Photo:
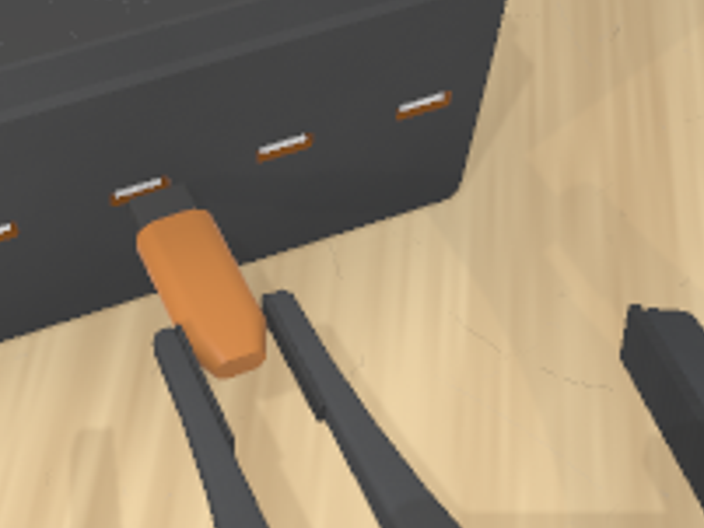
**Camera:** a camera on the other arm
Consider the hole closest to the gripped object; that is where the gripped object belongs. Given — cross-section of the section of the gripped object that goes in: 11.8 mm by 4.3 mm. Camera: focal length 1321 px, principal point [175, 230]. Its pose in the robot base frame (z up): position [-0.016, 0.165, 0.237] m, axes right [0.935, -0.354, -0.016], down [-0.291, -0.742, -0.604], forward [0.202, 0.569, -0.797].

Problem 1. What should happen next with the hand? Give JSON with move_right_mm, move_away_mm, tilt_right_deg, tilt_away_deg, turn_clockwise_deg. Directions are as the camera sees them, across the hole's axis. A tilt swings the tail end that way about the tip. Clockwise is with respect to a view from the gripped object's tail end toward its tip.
{"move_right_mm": -2.5, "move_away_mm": -0.1, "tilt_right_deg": -1, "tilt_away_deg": 1, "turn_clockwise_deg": 0}
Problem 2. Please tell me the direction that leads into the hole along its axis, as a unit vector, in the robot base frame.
[0.00, 1.00, 0.00]
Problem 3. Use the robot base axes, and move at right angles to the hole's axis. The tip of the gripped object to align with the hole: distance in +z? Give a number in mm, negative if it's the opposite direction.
-0.5
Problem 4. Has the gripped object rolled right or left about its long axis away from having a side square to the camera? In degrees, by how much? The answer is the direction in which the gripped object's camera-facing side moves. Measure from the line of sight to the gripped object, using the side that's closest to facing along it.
14.7 deg right
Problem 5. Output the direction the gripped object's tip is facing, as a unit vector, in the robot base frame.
[-0.01, 1.00, -0.02]
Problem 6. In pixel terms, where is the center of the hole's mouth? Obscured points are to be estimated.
[139, 191]
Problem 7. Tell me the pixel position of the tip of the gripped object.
[156, 196]
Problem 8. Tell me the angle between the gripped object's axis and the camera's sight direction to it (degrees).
52.6
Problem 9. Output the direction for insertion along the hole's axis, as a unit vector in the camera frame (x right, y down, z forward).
[-0.35, -0.74, 0.57]
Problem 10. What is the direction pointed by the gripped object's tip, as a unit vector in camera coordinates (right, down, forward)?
[-0.36, -0.73, 0.58]
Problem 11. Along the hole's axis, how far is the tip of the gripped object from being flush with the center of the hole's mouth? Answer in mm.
2.8 mm
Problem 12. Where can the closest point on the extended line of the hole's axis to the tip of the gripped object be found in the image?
[144, 202]
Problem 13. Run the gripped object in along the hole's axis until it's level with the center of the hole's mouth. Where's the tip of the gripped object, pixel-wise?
[151, 186]
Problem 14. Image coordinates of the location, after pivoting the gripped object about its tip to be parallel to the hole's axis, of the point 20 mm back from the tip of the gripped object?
[194, 276]
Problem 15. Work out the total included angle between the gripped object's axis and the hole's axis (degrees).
1.2
